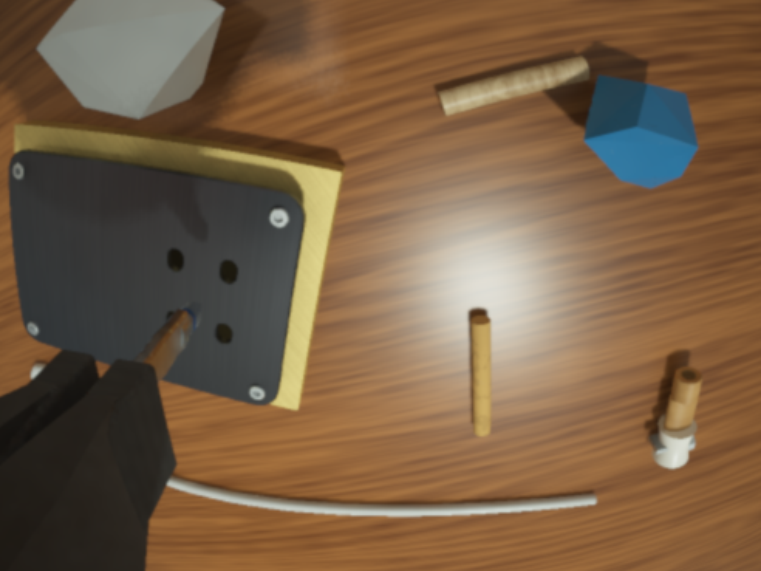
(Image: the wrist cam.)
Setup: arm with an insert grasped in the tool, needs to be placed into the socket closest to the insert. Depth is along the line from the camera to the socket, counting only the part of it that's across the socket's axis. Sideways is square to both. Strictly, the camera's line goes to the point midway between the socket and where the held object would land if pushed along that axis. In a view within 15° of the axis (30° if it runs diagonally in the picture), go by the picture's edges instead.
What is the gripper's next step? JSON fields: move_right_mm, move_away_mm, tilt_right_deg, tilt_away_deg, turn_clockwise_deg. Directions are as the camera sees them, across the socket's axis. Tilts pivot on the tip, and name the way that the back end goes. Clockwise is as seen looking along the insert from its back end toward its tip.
{"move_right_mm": 0.2, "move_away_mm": 0.1, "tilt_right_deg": 0, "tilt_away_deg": 0, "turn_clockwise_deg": 0}
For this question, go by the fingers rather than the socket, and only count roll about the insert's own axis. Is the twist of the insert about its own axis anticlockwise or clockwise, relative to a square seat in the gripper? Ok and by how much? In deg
8° clockwise
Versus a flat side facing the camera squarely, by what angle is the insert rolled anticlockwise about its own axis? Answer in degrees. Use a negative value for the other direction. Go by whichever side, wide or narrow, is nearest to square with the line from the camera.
+32
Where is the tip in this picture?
(197, 307)
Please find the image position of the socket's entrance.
(228, 272)
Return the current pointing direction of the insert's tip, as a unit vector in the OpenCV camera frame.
[0.04, -0.44, 0.90]
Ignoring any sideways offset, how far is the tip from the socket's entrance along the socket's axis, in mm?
18.8 mm
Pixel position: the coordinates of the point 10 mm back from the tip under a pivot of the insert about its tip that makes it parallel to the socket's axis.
(177, 332)
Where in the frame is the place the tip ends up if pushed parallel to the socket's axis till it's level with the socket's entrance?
(227, 271)
